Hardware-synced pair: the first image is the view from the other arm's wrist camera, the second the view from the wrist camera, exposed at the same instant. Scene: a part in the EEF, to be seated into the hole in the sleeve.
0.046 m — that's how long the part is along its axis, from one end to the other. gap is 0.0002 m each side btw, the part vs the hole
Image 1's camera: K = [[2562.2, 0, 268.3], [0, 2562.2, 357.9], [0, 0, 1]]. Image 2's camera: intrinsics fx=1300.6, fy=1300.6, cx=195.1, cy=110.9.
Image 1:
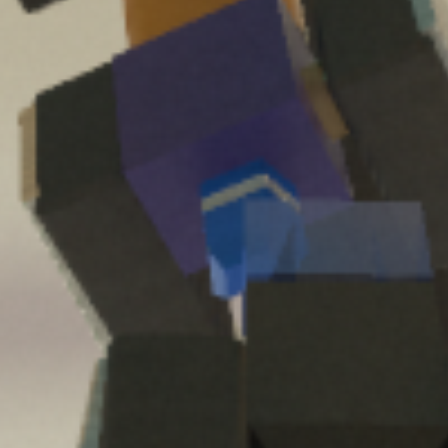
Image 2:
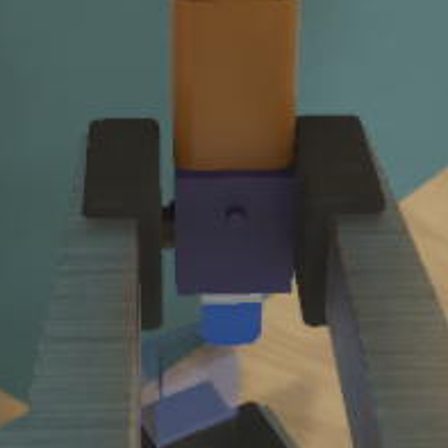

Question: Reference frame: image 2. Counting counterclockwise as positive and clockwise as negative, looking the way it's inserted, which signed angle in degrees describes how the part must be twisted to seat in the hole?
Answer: 26°

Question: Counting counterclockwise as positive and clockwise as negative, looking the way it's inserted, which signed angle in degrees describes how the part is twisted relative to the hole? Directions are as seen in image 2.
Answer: -26°

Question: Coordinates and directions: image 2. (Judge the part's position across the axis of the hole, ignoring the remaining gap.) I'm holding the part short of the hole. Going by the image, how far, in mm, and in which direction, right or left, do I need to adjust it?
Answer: 4.5 mm, left

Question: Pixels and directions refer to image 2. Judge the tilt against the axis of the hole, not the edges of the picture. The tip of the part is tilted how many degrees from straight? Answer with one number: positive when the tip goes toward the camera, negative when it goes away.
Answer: +11°

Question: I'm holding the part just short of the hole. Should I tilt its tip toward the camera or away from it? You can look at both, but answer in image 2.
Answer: Away from the camera.

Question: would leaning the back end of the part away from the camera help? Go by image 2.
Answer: no
